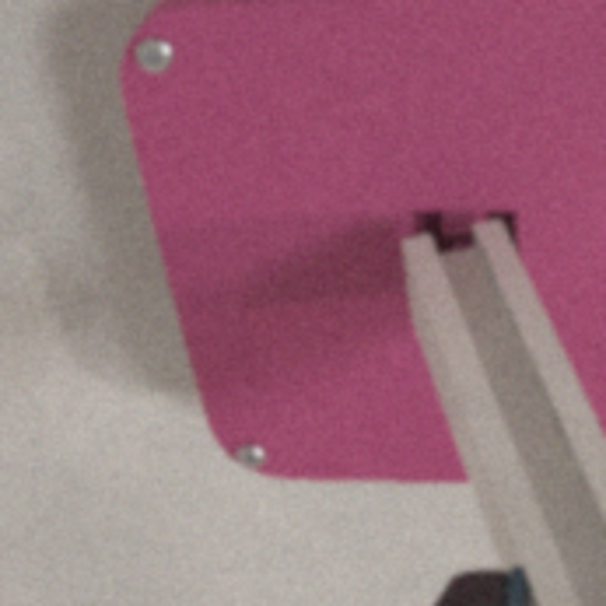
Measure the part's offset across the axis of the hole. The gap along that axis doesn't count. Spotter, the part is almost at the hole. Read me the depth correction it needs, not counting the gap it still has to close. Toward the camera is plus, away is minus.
-1 mm

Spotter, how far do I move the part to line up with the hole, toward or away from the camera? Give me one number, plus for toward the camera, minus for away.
-1 mm

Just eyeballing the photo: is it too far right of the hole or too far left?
It's too far left.

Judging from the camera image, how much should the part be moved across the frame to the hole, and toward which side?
1 mm toward the right

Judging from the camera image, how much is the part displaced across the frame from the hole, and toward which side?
1 mm toward the left

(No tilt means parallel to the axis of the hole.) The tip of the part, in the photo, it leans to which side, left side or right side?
left

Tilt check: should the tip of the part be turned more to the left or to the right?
right

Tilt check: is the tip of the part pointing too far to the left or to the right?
left
